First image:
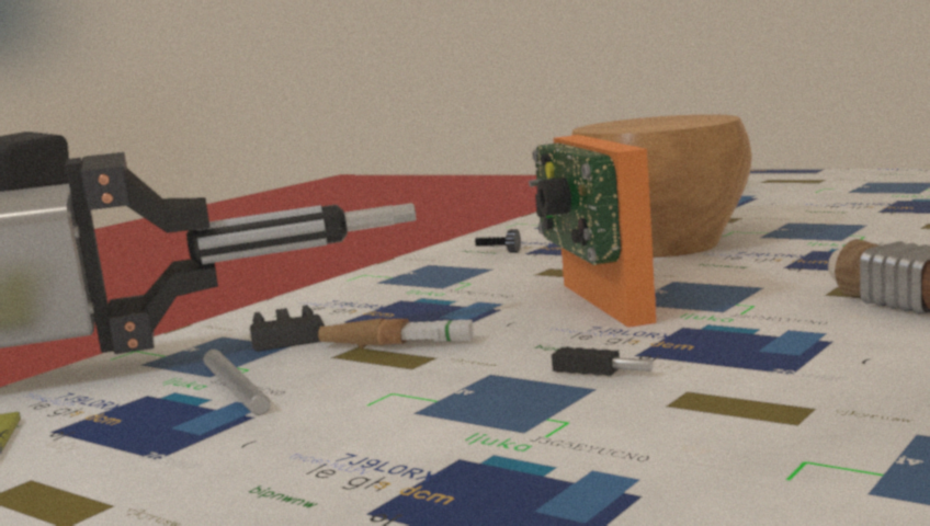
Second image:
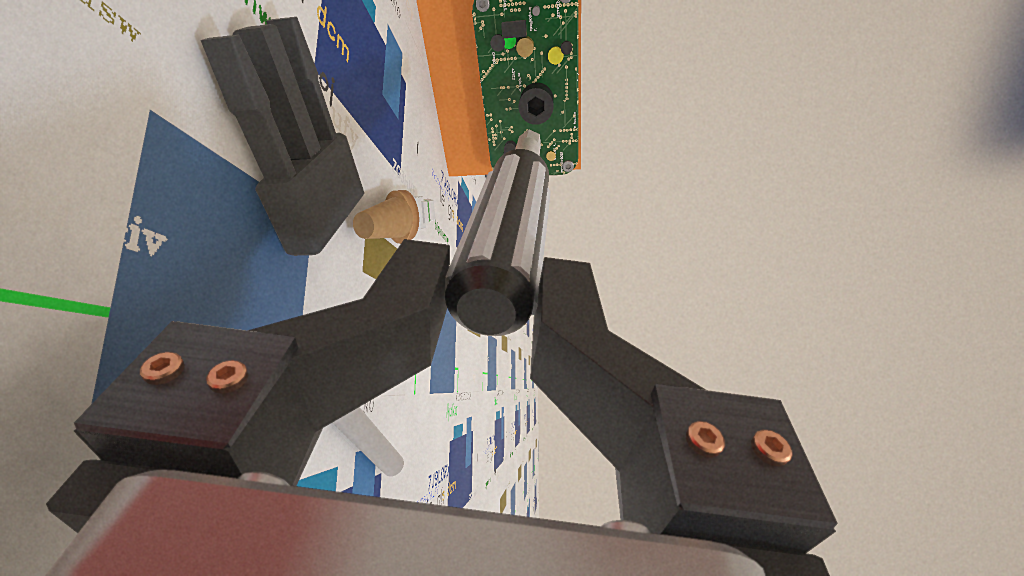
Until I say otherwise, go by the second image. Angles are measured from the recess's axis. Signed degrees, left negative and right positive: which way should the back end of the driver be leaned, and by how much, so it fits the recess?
+2°
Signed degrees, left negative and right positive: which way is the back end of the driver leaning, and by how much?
-2°
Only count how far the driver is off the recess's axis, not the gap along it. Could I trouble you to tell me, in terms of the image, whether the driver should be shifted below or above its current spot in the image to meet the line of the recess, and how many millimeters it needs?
Below, 4.0 mm
